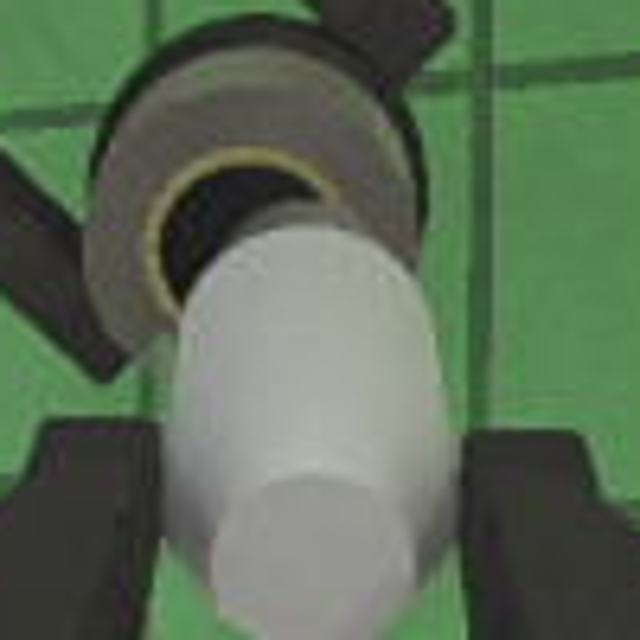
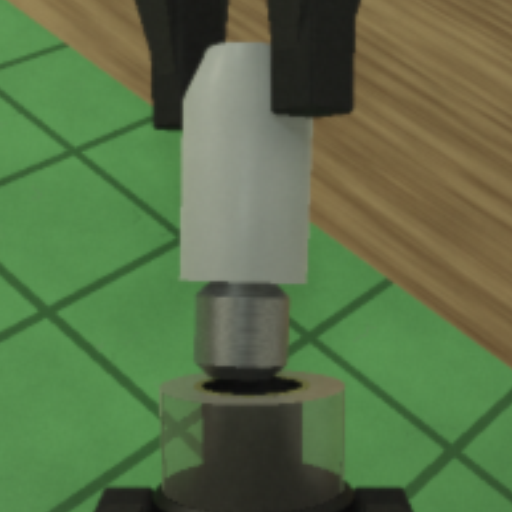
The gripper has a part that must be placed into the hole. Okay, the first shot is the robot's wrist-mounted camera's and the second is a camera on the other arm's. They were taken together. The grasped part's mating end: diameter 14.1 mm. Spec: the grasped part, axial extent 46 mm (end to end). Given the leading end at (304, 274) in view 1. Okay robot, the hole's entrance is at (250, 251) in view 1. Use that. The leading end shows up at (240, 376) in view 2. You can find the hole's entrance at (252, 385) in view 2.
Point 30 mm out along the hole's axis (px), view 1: (232, 381)
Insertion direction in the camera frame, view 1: [0.02, -0.27, 0.96]
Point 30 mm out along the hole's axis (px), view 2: (249, 171)
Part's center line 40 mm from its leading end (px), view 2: (248, 99)
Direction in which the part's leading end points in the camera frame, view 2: [-0.03, 0.99, 0.14]
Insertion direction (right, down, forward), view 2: [0.01, 0.98, 0.22]
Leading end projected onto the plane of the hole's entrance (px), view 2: (240, 380)
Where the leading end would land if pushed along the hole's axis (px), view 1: (304, 272)
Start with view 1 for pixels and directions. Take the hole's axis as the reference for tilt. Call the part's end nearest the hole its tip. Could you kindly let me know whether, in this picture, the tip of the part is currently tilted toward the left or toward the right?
The tip is tilted toward the left.
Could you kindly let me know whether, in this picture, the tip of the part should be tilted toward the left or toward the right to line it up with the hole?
The tip should be tilted toward the right.
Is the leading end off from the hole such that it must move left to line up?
Yes
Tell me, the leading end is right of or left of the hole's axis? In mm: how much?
Right, 5 mm
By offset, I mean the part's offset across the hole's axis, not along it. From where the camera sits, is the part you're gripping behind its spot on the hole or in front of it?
Behind
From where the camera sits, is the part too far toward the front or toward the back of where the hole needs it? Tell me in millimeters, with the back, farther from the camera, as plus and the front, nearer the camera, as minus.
+1 mm
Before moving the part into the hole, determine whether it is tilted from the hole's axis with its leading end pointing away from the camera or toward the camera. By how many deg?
Toward, 4°
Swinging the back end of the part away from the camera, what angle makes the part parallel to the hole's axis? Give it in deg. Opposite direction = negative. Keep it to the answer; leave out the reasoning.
-4
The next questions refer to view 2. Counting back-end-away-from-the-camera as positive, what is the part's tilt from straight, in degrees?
4 degrees
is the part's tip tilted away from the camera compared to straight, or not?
no
